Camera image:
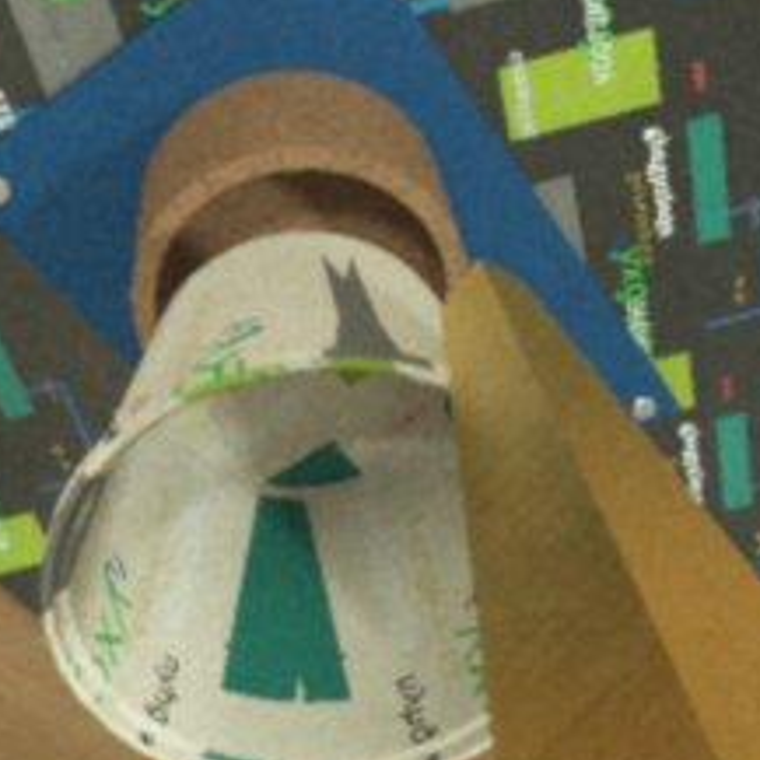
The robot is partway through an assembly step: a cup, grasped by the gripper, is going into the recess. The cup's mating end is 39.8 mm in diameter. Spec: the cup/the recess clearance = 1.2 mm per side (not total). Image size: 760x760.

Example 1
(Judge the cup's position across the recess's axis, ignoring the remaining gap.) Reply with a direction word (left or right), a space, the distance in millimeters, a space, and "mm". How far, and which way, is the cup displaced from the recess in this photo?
left 0.8 mm
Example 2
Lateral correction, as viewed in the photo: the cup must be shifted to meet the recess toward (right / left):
Right
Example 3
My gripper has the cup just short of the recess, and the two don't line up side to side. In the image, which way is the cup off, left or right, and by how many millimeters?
Left, 0.8 mm
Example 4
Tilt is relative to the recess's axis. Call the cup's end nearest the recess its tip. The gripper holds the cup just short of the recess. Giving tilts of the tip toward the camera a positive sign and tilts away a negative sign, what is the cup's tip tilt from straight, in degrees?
-3.6°
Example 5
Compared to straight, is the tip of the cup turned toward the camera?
No
